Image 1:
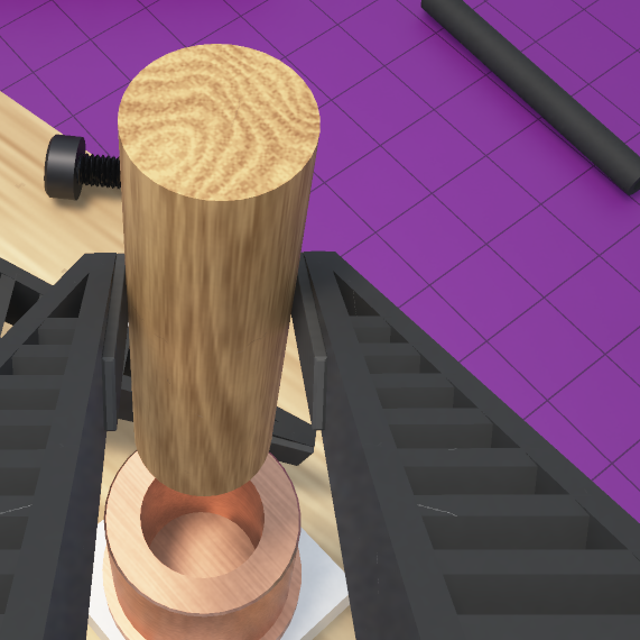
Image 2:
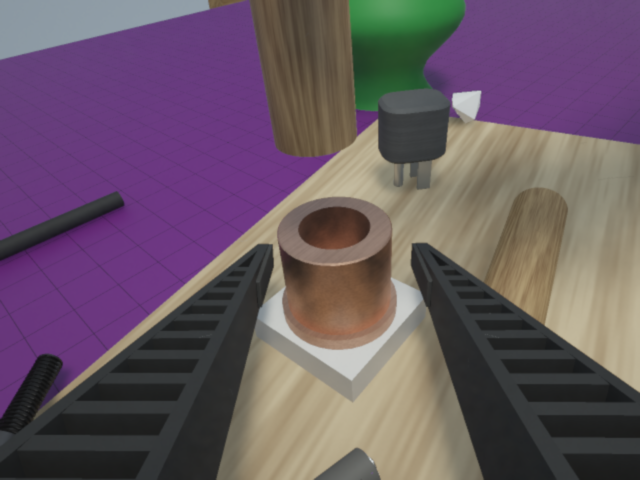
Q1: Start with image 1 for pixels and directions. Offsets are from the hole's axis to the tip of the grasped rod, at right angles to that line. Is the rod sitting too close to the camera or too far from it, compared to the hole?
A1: Too far

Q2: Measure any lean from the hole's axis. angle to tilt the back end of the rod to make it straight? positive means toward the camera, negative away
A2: +1.6°
